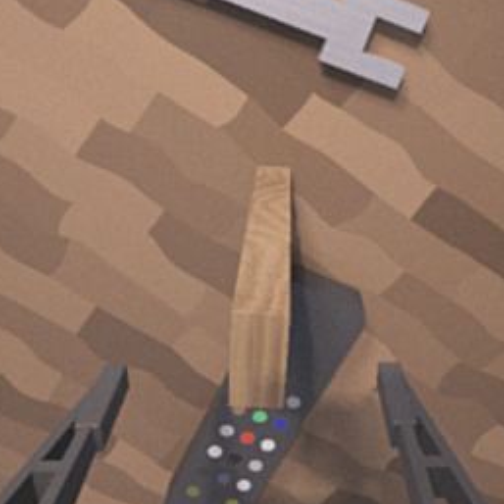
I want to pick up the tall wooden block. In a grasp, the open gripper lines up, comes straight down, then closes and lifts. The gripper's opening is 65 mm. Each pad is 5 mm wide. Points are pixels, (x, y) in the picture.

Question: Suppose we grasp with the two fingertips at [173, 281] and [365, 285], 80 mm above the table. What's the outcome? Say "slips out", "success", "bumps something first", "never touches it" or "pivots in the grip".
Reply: success
